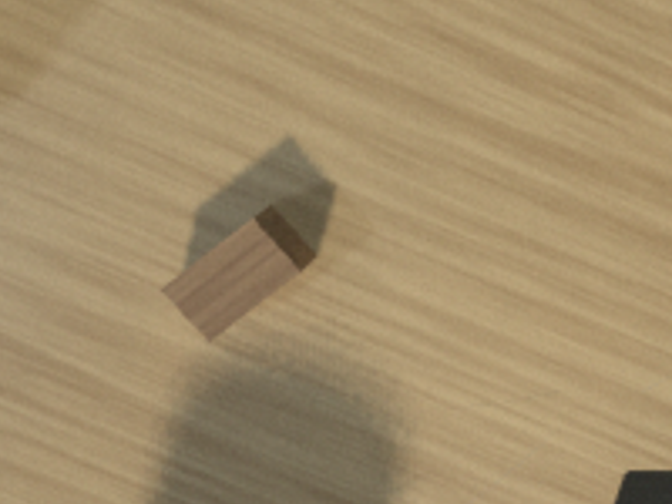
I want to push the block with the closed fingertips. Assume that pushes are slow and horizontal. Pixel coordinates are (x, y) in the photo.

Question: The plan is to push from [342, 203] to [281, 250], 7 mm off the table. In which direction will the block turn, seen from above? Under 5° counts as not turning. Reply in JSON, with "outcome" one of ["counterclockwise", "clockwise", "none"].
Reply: {"outcome": "none"}
